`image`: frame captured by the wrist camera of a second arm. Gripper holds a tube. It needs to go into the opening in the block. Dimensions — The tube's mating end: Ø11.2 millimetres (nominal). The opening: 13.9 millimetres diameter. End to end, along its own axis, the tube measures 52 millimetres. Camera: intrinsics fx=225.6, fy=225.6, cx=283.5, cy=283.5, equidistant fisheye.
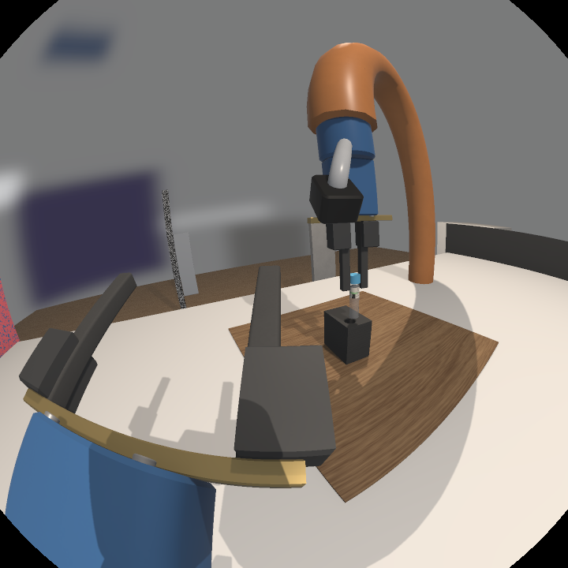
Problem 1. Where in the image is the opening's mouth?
(350, 320)
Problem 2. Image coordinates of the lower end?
(353, 316)
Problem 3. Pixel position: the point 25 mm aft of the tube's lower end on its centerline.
(354, 297)
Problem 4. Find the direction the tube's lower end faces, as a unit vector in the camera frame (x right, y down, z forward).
[0.09, 0.96, 0.28]
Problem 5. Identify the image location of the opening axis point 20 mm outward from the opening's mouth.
(350, 305)
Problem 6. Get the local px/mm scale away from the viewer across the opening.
0.4
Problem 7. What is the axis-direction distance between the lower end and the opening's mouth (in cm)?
0.8
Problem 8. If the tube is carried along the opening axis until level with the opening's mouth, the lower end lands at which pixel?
(353, 323)
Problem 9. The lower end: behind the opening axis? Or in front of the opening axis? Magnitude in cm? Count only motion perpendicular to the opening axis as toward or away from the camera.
Hard to tell from this view: probably between 1.4 cm in front and 0.2 cm in front. A closer look or another angle would help.
